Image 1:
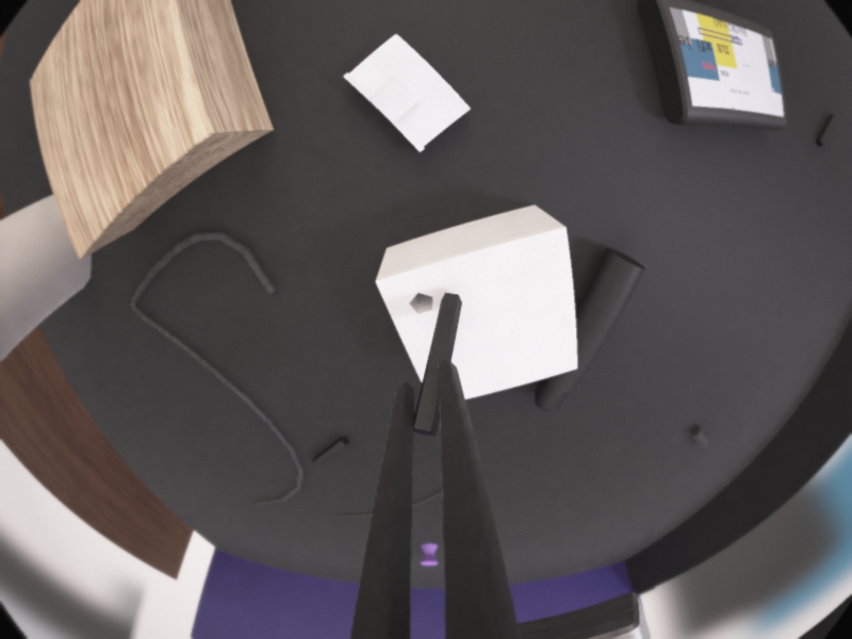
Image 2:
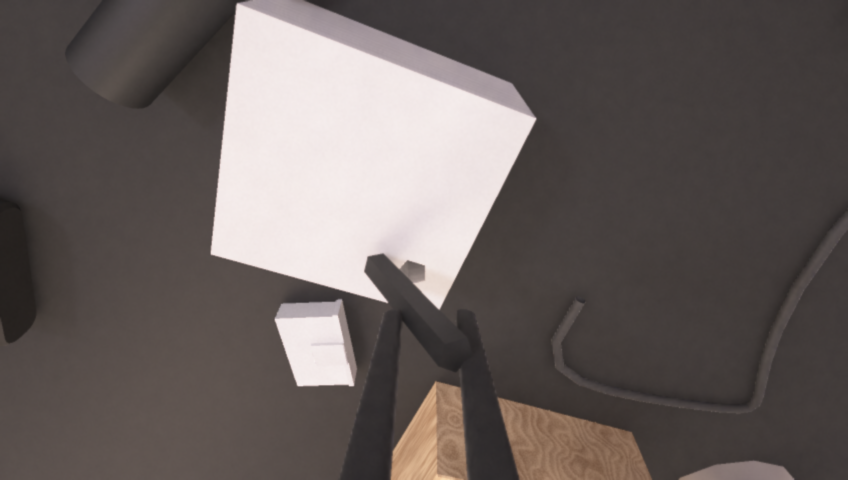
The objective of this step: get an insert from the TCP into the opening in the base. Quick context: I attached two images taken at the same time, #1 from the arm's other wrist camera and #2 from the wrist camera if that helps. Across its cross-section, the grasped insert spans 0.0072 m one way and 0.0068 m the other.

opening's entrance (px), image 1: (422, 303)
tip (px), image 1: (451, 298)
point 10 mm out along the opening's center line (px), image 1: (421, 319)
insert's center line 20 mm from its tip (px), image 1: (440, 352)
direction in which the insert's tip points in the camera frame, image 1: [0.21, -0.83, 0.52]
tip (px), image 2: (376, 265)
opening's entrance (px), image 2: (412, 272)
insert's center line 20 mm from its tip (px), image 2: (404, 296)
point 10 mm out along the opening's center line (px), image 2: (410, 296)
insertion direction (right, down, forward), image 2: [0.00, -0.54, 0.84]
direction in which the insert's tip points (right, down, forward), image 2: [-0.43, -0.31, 0.85]
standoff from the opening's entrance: 1.7 mm
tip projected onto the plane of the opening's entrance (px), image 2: (376, 261)
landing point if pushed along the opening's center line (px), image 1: (451, 296)

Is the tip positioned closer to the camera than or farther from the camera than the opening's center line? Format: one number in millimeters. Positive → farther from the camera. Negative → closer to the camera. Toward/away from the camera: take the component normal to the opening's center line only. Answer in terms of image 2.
-2.6

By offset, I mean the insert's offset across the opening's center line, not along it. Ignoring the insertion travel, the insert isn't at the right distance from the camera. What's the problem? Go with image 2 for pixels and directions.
It's too close to the camera.

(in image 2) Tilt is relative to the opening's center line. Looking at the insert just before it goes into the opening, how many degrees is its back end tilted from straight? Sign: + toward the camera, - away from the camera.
+16.5°

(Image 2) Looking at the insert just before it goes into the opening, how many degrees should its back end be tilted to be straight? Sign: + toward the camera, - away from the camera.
-16.5°

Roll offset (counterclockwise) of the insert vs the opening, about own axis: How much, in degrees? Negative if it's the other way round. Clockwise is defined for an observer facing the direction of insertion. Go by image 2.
+18.4

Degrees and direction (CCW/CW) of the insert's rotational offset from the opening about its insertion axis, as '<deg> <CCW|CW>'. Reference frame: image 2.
18.4 CCW

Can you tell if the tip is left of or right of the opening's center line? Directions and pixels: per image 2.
left

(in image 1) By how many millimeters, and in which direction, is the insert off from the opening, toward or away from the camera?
2.2 mm toward the camera
